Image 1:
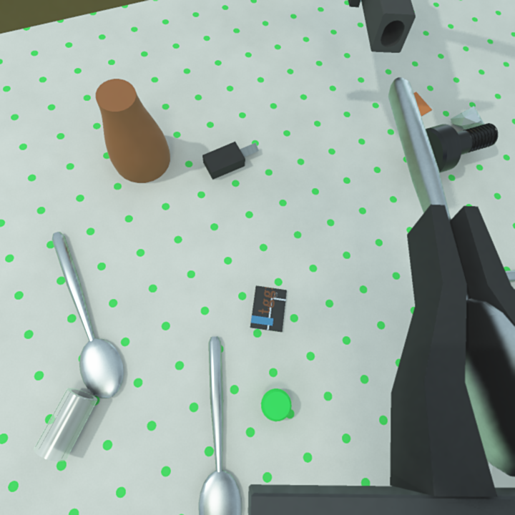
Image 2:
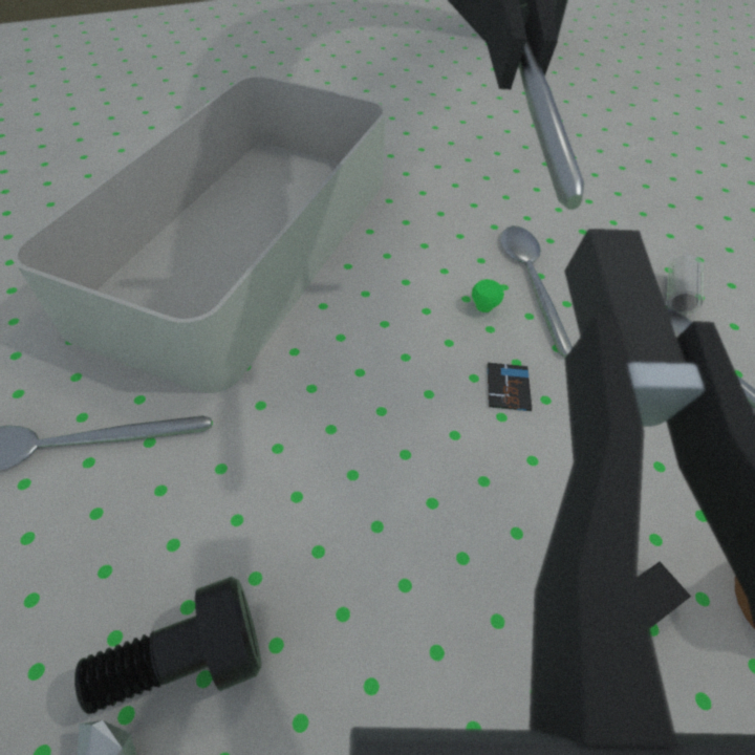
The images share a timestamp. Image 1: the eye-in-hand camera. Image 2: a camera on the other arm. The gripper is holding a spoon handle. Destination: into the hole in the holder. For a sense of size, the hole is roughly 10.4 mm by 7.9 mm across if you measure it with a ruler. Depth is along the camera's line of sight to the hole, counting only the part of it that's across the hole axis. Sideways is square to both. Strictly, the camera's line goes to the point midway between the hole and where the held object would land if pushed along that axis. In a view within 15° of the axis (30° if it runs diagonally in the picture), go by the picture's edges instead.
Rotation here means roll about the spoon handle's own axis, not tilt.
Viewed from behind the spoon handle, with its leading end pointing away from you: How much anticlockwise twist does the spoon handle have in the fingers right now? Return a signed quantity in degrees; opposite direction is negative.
-11.1
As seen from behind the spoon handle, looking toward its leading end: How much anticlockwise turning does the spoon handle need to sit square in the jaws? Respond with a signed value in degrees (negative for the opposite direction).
11.1
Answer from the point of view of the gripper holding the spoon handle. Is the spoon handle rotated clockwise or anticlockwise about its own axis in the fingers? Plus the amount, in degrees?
clockwise, 11.1°
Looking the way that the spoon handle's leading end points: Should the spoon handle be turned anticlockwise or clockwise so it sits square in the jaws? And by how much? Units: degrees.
anticlockwise, 11.1°
